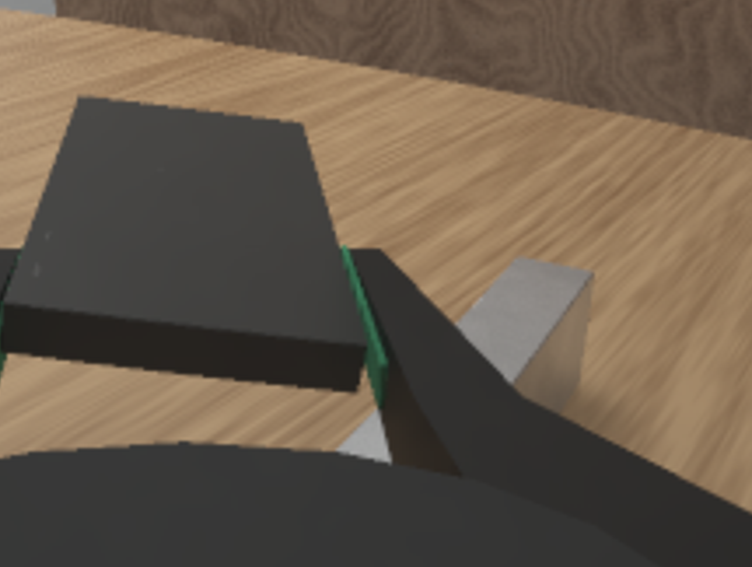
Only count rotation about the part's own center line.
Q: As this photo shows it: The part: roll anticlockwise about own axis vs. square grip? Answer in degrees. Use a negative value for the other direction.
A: -7.1
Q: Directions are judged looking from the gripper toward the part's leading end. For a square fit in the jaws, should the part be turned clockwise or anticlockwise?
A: anticlockwise
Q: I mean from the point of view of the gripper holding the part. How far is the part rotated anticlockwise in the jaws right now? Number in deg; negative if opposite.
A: -7.1
